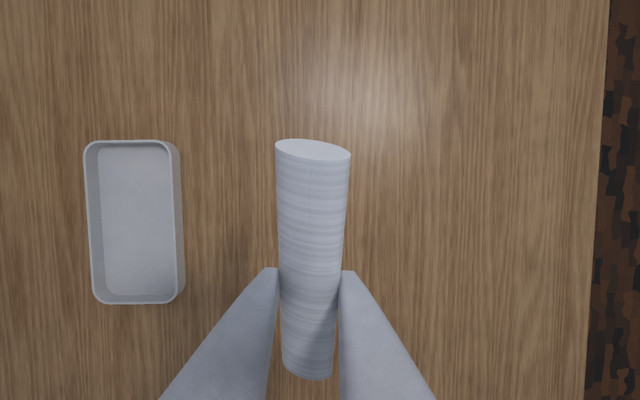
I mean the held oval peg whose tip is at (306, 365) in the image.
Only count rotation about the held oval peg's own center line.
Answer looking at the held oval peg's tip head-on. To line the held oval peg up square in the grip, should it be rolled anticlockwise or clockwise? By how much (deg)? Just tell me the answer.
18 deg clockwise

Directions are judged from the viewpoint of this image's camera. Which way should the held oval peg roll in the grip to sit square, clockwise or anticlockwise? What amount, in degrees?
18 deg anticlockwise

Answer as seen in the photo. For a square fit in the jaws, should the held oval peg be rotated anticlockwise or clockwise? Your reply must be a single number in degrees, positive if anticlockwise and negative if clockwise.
18

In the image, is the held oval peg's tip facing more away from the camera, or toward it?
away

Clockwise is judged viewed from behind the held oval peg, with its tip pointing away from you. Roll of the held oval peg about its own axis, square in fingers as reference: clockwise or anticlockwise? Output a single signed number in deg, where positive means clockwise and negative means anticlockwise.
18
